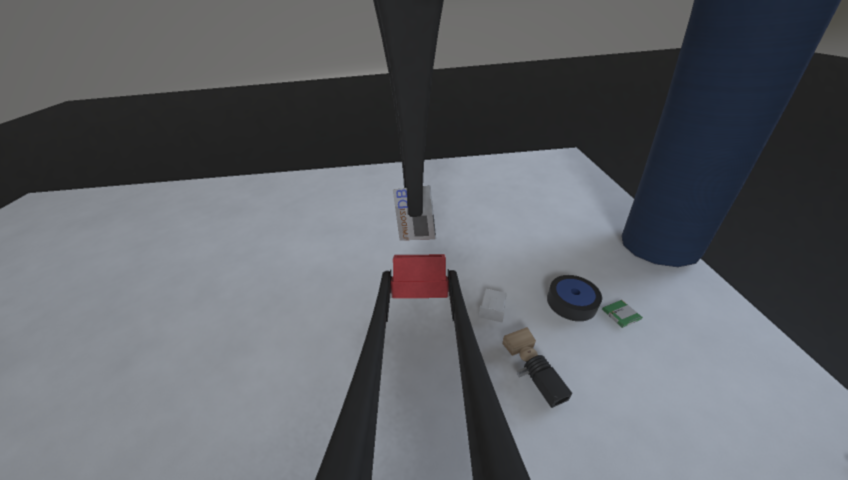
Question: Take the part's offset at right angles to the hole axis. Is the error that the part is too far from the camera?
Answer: Yes

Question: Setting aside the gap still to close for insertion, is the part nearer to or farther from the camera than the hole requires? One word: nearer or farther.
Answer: farther

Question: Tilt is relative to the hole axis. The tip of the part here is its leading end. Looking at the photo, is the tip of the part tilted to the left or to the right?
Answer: To the right.

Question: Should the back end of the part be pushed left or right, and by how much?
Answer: Right, 6°

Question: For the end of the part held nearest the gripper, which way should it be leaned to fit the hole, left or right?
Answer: right

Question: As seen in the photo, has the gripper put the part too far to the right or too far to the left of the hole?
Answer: It has put it too far to the left.

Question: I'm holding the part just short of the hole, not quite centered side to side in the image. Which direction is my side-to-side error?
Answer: Leftward.
